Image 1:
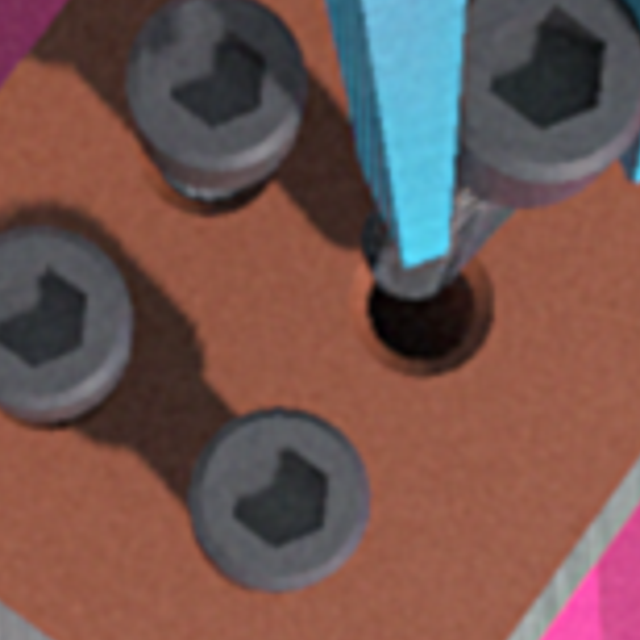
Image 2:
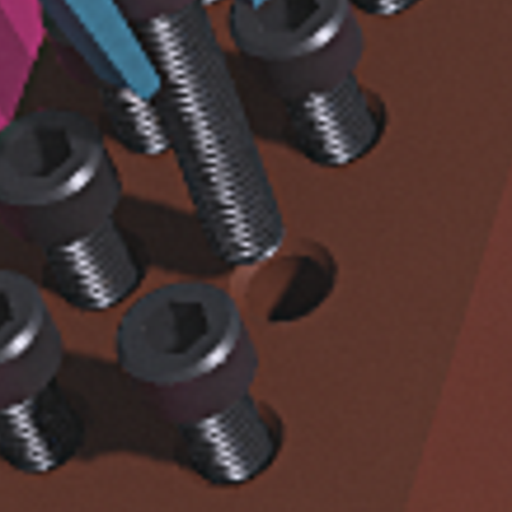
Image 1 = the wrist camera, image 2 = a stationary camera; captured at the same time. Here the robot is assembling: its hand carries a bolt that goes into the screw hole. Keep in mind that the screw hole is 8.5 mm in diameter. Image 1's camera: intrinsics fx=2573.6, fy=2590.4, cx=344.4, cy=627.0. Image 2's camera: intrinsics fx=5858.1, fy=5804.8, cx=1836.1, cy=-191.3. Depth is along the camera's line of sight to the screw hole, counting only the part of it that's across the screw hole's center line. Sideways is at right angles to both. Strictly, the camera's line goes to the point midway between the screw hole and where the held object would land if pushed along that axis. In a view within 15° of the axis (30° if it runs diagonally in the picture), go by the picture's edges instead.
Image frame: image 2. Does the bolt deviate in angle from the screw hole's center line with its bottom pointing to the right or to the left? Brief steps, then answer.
Bottom at x=248, y=238
30 mm back along its center line: x=181, y=58
If it were straight, that would be at x=171, y=66
The difference has a component of 11.9 px to the right
At about 10.35 px/mm, that's 11.9 / 10.35 = 1.1 mm
Its upper end leans asin(1.1 / 30) = 2° that way, so its bottom points to the left
Answer: left

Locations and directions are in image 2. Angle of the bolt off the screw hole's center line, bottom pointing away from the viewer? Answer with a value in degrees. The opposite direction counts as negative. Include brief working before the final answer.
Bottom at x=248, y=238
30 mm back along its center line: x=181, y=58
If it were straight, that would be at x=171, y=66
The difference has a component of 4.2 px away from the viewer
At about 7.51 px/mm, that's 4.2 / 7.51 = 0.6 mm
Its upper end leans asin(0.6 / 30) = 1° that way, so its bottom points toward the viewer
Answer: -1

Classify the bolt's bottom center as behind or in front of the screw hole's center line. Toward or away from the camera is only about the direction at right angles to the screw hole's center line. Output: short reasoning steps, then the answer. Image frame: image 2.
Bottom at x=248, y=238, screw hole at x=283, y=280
Gap along the axis ≈ 4.3 mm
Pushed straight in, it lands at x=258, y=261
Its miss has a component of 26.8 px away from the viewer
Scale that way ≈ 7.41 px/mm
Offset = 26.8 / 7.41 = 3.6 mm
Answer: behind
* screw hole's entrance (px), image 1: x=422, y=304
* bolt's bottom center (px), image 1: x=411, y=246
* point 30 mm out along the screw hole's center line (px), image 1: x=474, y=233
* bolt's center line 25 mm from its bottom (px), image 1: x=467, y=172
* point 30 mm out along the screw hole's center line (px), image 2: x=208, y=110
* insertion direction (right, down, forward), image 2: [0.05, 0.64, 0.77]
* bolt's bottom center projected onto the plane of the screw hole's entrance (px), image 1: x=405, y=256

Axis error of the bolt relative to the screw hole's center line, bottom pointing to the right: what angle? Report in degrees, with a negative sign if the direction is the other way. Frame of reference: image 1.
-2
